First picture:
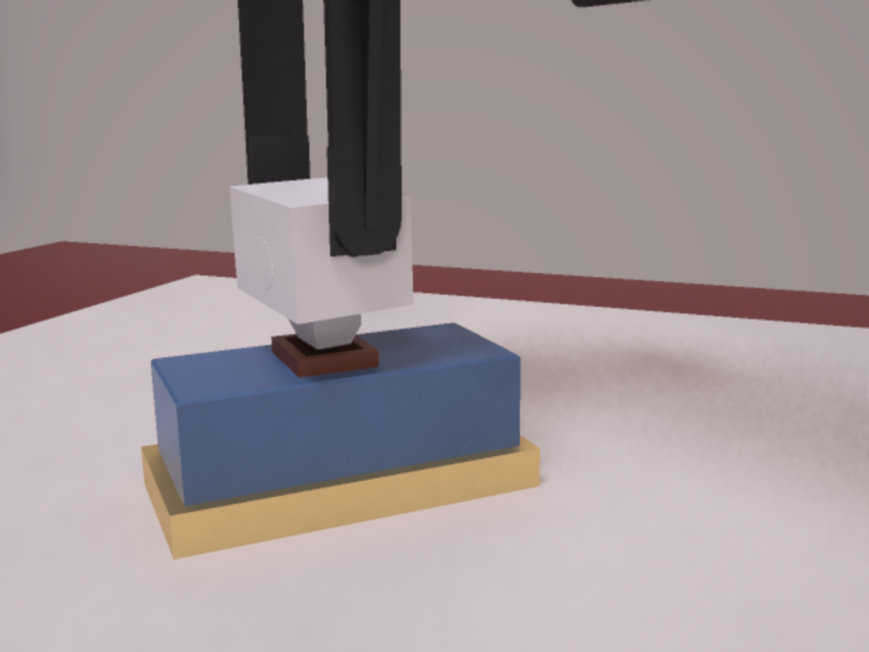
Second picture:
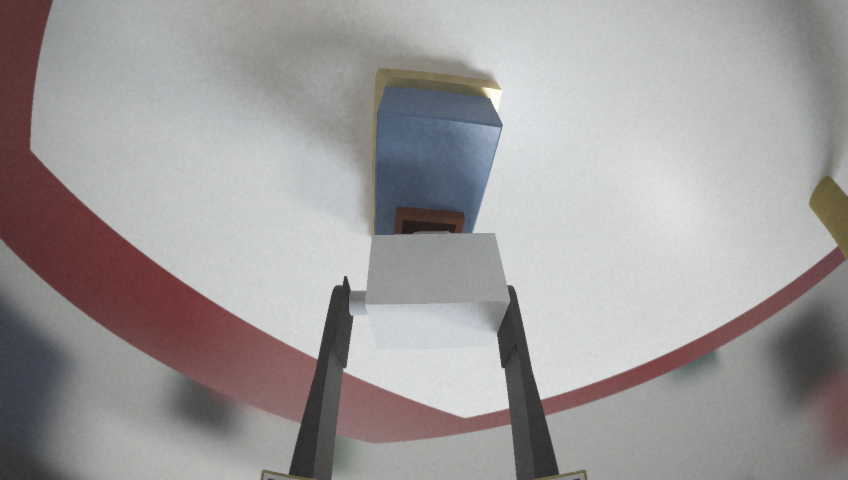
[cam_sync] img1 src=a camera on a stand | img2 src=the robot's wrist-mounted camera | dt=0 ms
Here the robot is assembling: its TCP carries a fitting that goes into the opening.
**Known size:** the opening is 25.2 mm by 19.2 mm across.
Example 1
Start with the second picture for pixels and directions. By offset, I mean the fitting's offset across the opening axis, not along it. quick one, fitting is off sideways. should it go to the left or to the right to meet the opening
to the left

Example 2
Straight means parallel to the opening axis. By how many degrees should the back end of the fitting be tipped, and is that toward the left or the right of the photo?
2°, toward the left.

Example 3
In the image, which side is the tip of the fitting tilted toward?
Left

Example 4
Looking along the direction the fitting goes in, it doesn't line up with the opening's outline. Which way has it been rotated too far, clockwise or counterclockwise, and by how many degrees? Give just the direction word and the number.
counterclockwise 6
